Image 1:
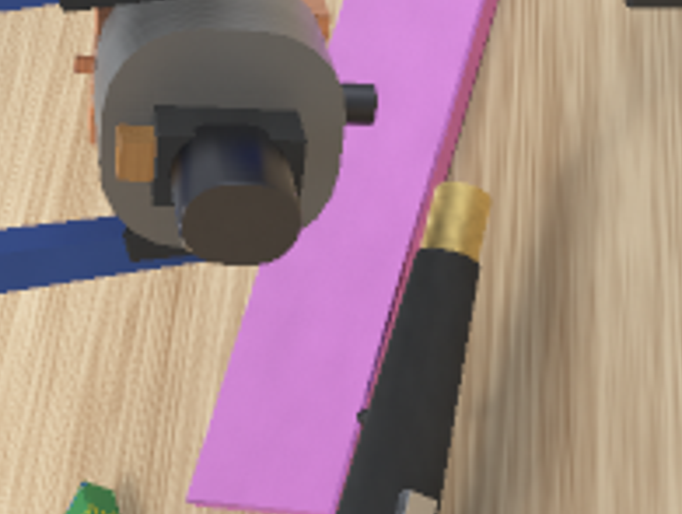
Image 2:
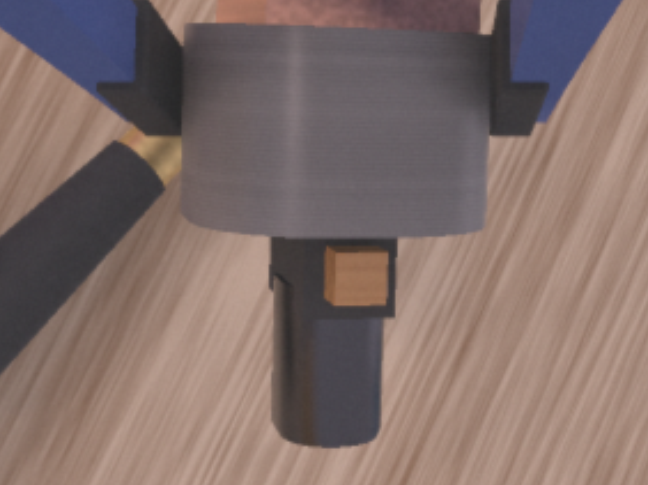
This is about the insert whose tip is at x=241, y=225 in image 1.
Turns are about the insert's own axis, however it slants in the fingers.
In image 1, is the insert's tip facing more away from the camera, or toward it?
Toward
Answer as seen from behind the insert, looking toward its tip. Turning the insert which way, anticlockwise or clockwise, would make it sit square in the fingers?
Clockwise
